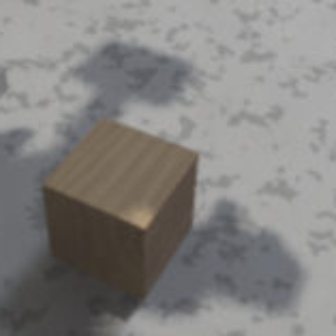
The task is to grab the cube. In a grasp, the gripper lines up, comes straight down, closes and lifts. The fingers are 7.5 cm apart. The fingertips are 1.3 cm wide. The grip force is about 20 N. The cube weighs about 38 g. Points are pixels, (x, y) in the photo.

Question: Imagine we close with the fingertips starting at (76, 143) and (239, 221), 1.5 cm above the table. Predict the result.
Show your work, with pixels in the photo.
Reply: Way in: clear.
The fingers overlap it by 2.5 cm from their tips.
Width at the pads: 3.9 cm
Once gripped, the pads press on it head-on.
Weight: about 38 g
Center of mass: (122, 206), 1.9 cm horizontally from the middle of where it's gripped
The pads can hold that.
Answer: It's held firmly, and lifts cleanly.
